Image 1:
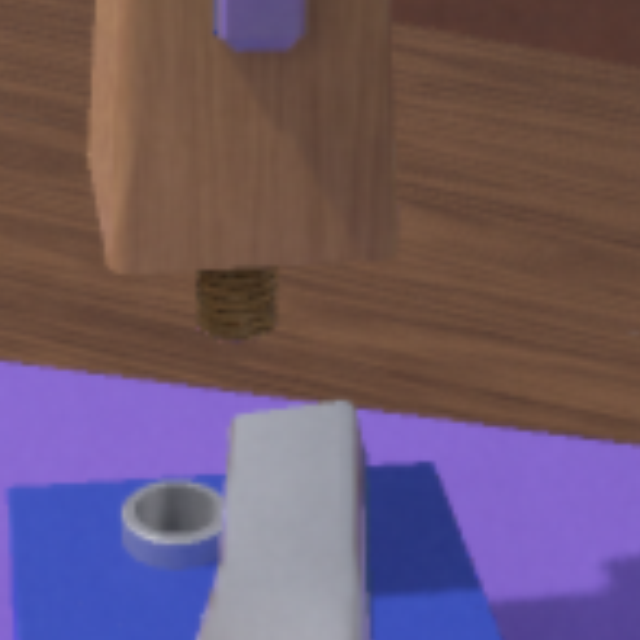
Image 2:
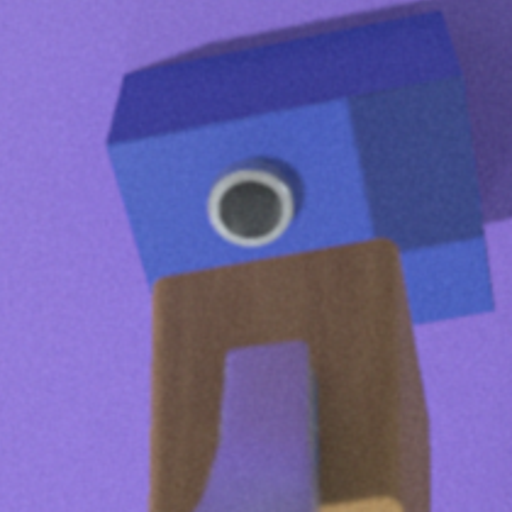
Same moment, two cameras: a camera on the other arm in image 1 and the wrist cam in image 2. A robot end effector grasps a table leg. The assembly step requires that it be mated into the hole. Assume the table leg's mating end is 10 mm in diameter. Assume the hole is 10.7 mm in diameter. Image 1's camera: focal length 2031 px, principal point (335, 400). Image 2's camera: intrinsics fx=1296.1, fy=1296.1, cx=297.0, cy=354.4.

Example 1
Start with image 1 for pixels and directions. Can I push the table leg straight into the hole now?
No. Shift the table leg 6.9 mm left and 0.7 mm farther from the camera. Then slide it straight in.
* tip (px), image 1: (236, 323)
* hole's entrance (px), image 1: (176, 509)
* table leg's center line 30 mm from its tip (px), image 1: (238, 93)
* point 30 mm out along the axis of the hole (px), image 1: (178, 306)
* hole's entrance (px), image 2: (250, 210)
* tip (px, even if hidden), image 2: (296, 299)
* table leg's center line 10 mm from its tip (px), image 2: (296, 335)
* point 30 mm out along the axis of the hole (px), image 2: (247, 304)
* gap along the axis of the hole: 28.1 mm
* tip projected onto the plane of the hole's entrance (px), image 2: (293, 211)
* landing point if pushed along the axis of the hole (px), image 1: (230, 513)
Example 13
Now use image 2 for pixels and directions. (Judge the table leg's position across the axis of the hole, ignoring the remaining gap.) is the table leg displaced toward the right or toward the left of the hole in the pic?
toward the right
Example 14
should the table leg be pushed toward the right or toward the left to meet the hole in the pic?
toward the left
